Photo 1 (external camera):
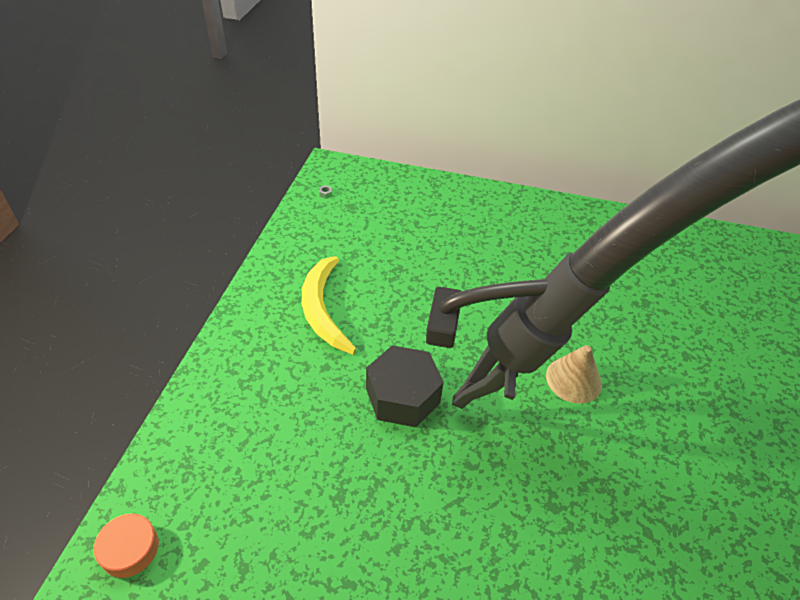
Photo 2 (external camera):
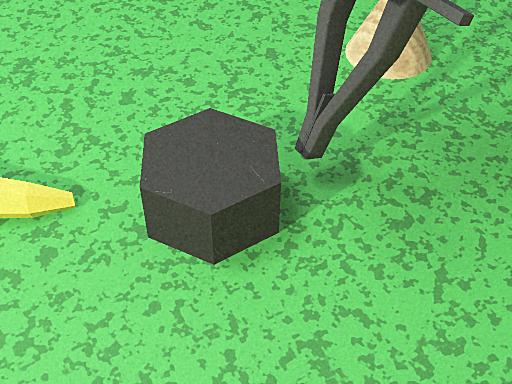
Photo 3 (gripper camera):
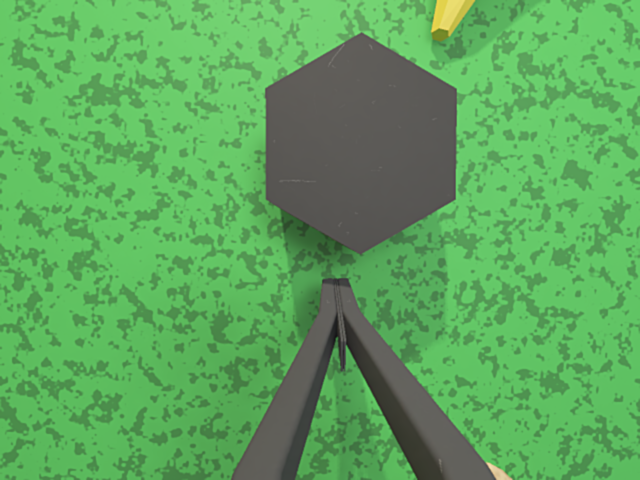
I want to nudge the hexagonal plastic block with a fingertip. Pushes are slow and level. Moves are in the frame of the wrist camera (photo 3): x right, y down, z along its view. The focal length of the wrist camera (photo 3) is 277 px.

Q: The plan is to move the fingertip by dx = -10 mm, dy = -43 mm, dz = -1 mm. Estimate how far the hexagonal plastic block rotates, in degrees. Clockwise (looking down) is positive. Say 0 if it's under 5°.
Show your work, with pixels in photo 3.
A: The push goes from [335, 290] to [313, 200].
In photo 3, it goes mostly up.
The center of mass is at [354, 158].
The push's line passes left of the center of mass.
Pushing up, left of the center of mass, turns it clockwise.
Answer: 16

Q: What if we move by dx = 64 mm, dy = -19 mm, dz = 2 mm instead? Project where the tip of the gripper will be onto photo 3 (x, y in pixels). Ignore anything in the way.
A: [465, 250]
